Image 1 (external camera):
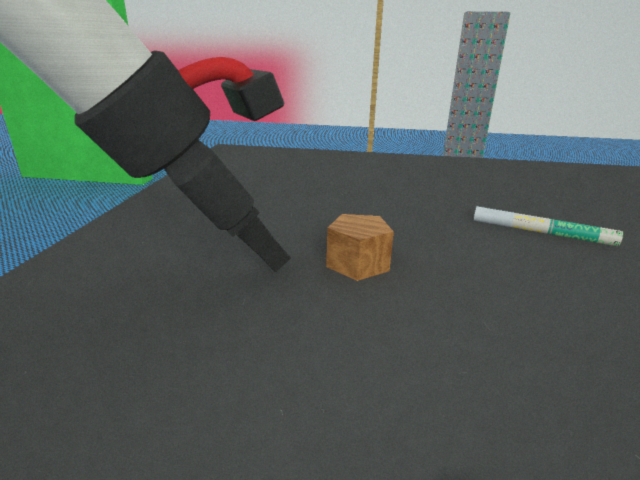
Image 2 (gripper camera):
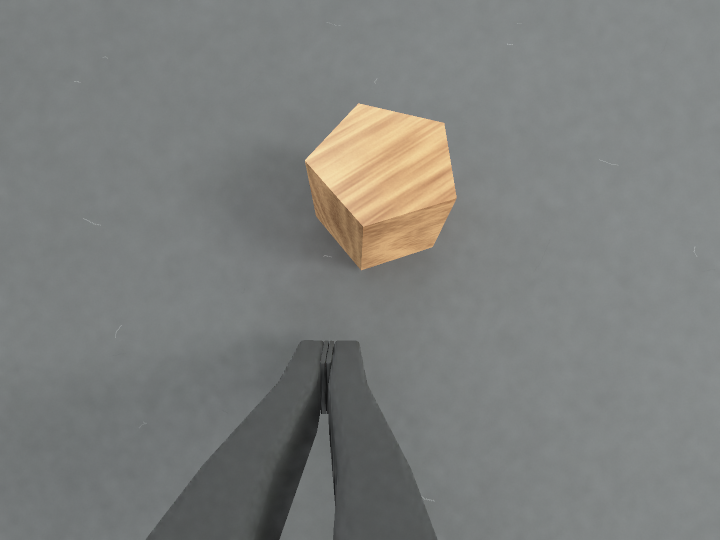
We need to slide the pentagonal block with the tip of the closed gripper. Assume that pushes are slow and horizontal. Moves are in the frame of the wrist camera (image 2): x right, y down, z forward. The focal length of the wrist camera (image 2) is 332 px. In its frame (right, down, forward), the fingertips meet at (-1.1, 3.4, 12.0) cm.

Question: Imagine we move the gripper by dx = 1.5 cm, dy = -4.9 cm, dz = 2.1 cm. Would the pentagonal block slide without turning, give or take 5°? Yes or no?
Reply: Yes
